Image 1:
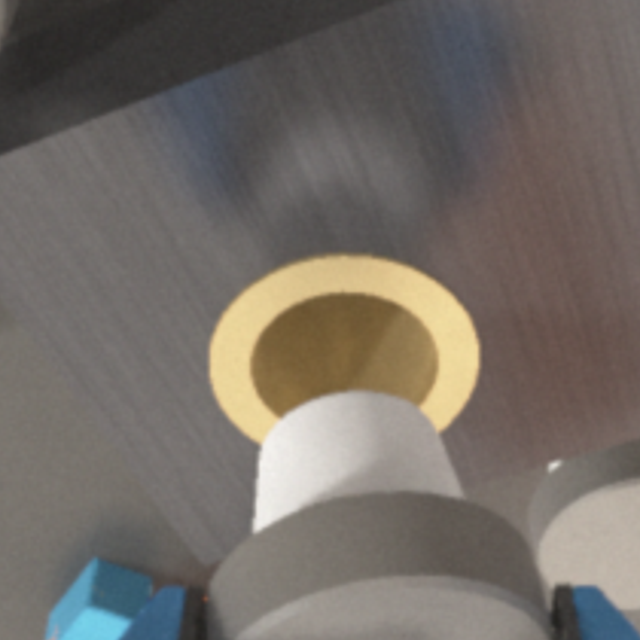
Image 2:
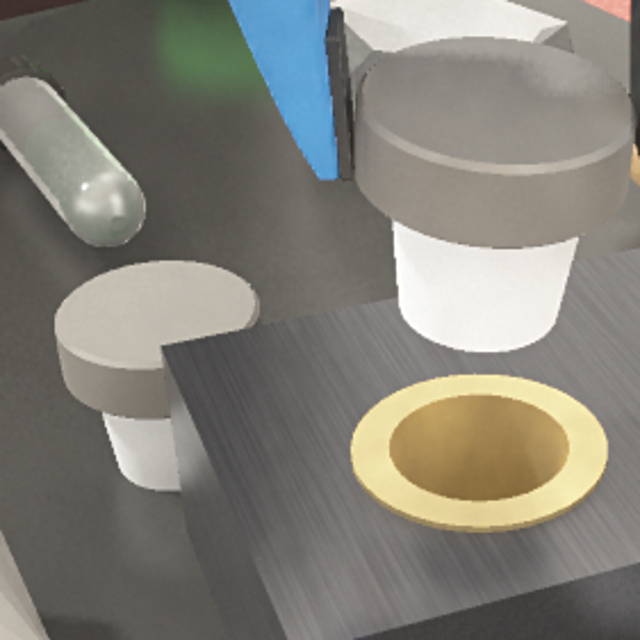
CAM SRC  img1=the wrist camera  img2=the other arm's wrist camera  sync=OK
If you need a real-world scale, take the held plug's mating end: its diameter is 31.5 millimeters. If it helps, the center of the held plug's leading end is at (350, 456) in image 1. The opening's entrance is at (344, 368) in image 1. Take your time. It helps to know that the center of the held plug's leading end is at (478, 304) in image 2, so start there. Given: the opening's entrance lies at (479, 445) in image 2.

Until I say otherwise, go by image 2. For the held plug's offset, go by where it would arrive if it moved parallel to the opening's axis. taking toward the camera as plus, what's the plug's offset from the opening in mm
-4.8 mm
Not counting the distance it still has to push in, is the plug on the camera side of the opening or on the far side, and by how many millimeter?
On the far side, 4.8 mm.
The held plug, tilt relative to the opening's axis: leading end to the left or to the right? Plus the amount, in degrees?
Left, 4°
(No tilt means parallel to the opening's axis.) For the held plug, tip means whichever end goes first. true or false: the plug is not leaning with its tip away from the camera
false
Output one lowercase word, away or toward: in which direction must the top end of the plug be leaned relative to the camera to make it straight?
away
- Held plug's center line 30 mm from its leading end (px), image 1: (377, 626)
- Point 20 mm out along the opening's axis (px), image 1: (349, 450)
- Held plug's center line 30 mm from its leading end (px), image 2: (492, 148)
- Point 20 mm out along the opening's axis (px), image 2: (479, 350)
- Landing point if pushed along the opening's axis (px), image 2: (478, 429)
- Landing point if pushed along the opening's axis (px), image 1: (344, 346)
